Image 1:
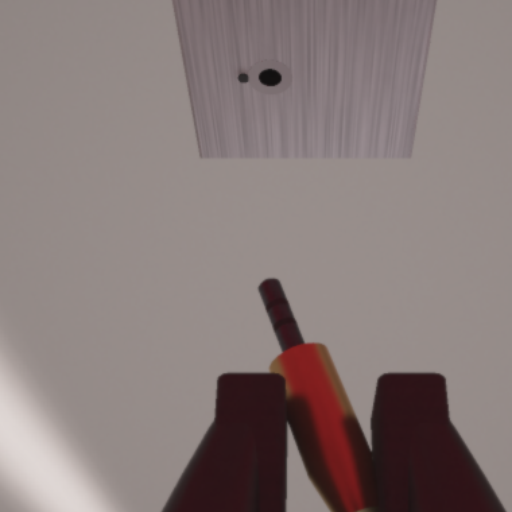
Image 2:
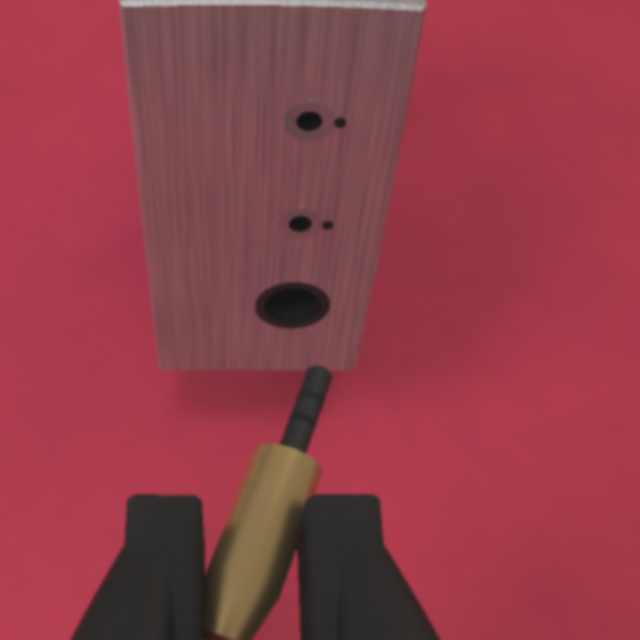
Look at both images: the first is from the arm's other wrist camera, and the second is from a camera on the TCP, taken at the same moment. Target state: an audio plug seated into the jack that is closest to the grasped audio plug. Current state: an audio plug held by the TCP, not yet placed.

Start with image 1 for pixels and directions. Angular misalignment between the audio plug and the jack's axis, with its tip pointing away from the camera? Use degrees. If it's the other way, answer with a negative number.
+3
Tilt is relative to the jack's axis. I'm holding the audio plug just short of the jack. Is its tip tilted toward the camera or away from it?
Away from the camera.
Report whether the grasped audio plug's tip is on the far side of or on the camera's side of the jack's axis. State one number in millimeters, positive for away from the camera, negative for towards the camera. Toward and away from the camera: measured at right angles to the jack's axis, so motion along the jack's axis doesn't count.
-2.4
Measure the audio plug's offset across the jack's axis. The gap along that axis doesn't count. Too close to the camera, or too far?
Too close.
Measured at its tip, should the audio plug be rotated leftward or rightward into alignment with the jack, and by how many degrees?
Rightward, 20°
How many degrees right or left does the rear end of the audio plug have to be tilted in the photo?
20° left.
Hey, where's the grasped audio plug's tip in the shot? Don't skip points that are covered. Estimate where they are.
(268, 283)
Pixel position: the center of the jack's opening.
(270, 77)
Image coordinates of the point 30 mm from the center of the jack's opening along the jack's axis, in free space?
(265, 205)
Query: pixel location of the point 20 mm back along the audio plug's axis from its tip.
(313, 397)
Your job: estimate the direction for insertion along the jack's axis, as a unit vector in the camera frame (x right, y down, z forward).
[0.00, -0.84, 0.54]
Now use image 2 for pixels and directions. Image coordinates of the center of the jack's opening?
(309, 121)
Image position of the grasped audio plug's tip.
(320, 371)
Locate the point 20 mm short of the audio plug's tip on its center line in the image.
(271, 506)
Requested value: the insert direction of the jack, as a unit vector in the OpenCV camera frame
[0.00, -0.85, 0.53]
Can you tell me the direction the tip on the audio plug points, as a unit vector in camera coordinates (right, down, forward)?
[0.34, -0.81, 0.48]
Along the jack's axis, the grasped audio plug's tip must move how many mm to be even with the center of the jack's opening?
46.7 mm
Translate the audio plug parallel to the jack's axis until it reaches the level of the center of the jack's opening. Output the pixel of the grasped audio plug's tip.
(301, 131)
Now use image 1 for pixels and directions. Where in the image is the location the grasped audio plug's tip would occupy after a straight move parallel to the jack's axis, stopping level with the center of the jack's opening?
(275, 67)
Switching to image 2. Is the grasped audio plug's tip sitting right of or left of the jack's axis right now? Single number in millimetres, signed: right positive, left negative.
-1.4
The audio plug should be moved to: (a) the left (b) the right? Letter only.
b
